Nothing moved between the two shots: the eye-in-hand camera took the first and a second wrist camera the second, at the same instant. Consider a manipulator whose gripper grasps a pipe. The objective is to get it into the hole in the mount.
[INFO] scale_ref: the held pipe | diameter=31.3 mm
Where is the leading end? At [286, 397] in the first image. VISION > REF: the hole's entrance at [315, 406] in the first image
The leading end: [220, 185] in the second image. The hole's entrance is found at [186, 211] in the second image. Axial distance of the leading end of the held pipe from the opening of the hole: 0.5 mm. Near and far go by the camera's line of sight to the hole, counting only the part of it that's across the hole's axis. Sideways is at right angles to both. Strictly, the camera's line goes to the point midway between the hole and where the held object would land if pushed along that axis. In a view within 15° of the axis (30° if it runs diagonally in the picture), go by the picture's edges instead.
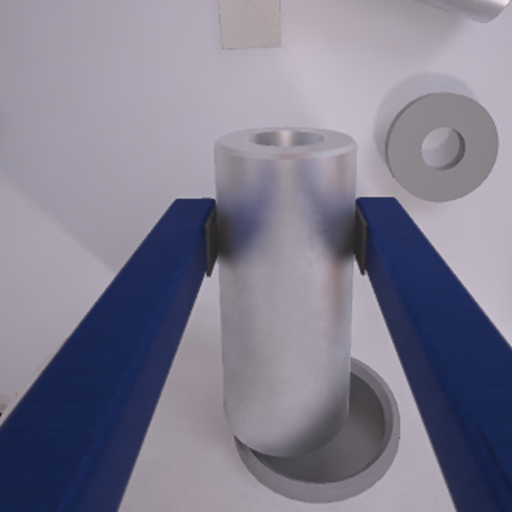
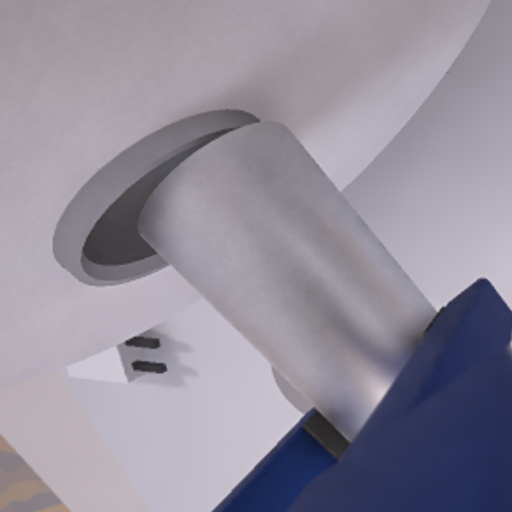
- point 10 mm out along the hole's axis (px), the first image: [315, 371]
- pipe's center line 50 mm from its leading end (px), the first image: [286, 210]
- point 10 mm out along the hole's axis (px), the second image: [232, 258]
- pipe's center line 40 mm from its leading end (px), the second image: [378, 359]
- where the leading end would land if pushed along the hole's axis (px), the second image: [218, 182]
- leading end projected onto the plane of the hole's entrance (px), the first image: [286, 399]
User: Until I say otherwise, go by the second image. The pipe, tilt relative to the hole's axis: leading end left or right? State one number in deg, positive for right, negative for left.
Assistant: 1
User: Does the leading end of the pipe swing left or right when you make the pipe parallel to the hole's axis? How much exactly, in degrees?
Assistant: left, 1°
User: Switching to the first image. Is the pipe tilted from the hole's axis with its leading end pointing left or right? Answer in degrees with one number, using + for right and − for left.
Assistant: -1
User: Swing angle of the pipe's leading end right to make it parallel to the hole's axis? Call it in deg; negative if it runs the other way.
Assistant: 1
